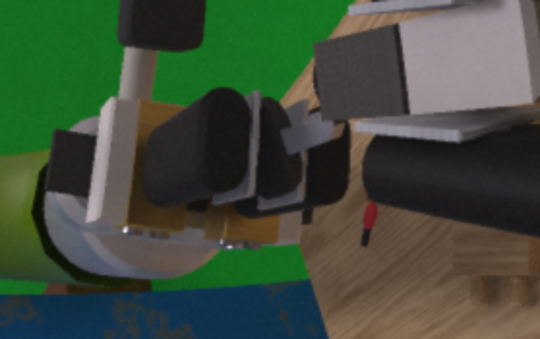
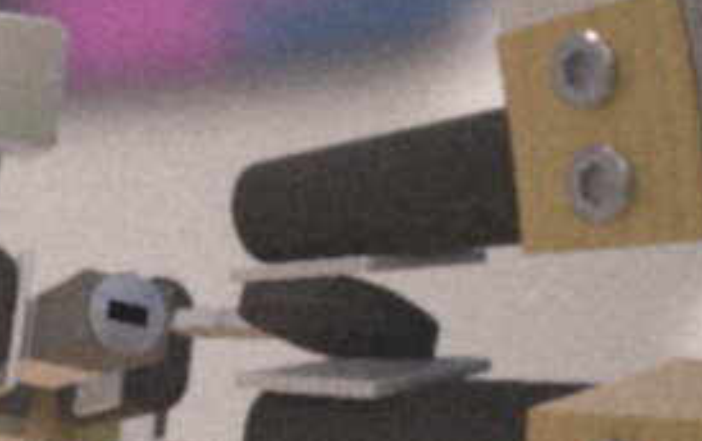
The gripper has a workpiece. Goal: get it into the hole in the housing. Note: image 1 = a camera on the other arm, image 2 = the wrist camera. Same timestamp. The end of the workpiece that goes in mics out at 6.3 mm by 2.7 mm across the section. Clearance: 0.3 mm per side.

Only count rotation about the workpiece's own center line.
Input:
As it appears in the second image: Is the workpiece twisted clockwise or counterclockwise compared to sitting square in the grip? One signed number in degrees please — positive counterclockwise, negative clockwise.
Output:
-23.8
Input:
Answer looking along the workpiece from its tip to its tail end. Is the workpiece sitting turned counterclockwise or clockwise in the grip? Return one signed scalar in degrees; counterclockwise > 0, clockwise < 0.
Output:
+23.8
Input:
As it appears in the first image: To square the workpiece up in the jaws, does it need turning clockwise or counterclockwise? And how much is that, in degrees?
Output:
23.8 degrees clockwise
